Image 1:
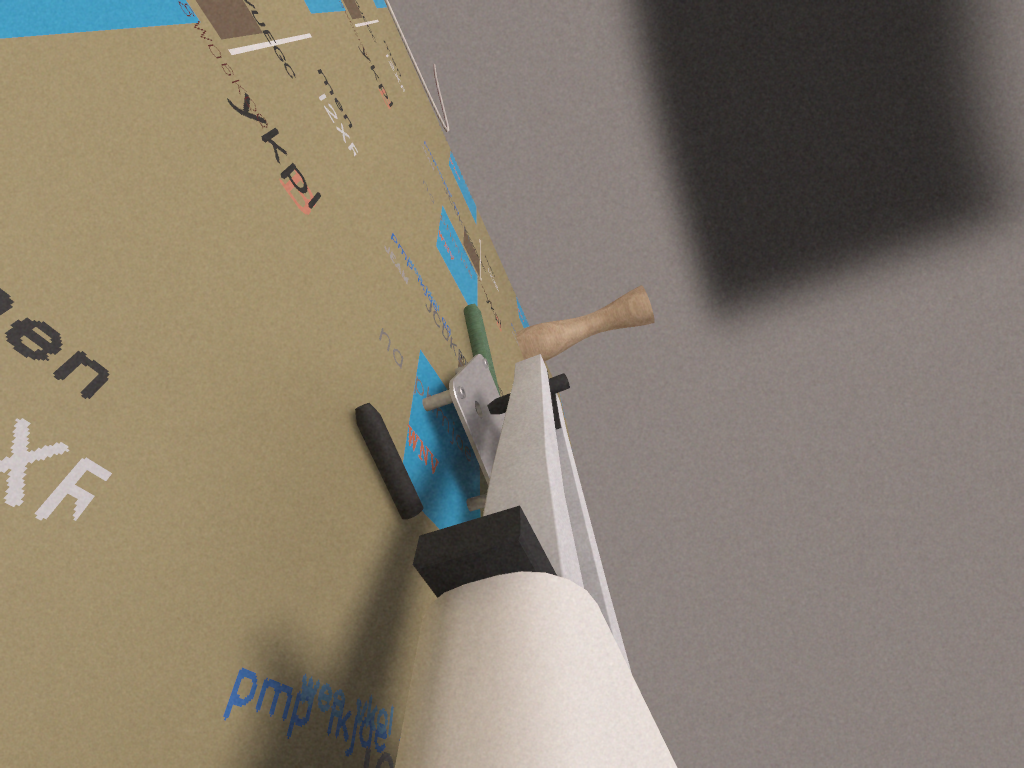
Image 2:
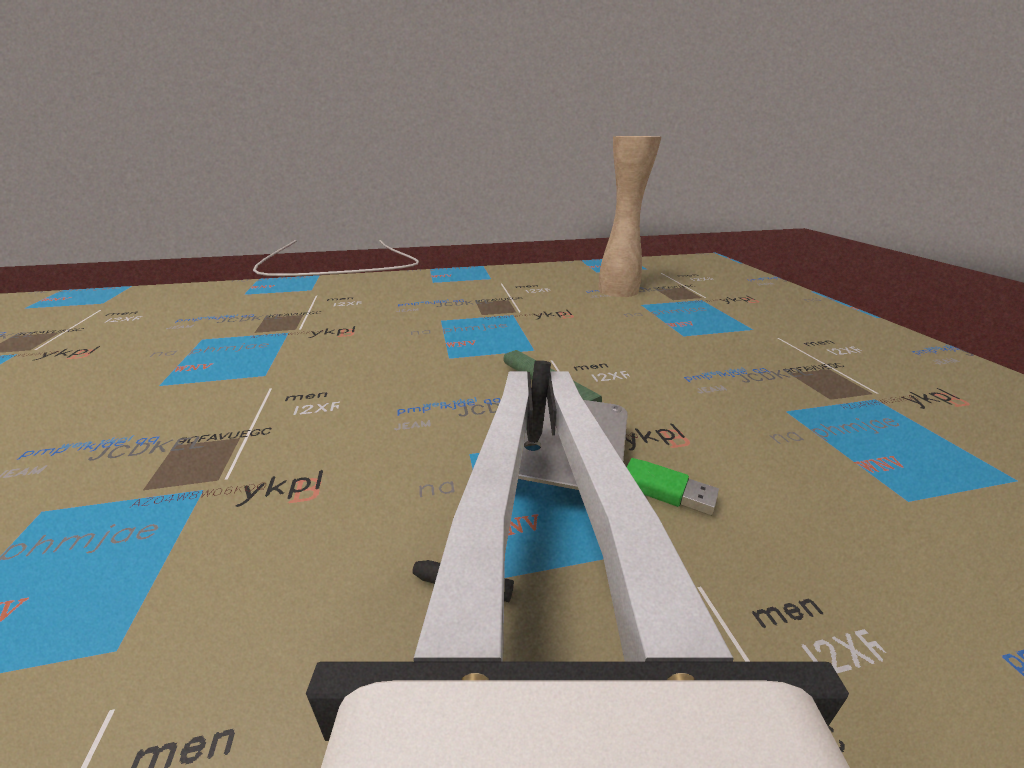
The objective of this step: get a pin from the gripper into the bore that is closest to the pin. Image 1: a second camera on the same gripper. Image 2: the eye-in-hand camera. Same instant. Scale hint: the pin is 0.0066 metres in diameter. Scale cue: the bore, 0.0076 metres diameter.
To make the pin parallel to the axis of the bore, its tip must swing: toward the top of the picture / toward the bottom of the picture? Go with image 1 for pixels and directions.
up

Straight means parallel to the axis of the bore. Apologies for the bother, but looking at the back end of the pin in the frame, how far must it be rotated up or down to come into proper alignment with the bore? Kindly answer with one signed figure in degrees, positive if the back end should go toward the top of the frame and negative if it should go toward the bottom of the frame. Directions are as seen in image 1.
-2°

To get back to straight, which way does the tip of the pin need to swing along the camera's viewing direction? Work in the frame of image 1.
Away from the camera

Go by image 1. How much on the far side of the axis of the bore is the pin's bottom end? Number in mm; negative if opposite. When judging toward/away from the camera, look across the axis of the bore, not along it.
-2.8

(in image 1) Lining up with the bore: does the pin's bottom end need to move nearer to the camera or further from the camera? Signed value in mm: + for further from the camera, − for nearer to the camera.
+2.8

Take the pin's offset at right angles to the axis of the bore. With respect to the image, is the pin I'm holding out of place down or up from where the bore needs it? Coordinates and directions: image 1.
down
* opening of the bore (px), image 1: (478, 409)
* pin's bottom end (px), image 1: (488, 409)
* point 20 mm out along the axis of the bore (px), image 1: (524, 393)
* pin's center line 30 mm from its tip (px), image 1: (558, 383)
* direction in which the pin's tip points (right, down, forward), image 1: [-0.93, 0.35, -0.08]
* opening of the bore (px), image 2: (532, 445)
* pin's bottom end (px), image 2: (533, 440)
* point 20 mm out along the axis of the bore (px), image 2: (533, 405)
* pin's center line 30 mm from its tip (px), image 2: (541, 370)
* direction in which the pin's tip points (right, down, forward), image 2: [-0.10, 0.96, 0.26]
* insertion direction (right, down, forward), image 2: [0.00, 0.87, 0.50]
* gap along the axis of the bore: 4.7 mm
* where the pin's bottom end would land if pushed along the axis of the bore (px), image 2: (532, 449)
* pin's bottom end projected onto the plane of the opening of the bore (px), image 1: (478, 413)
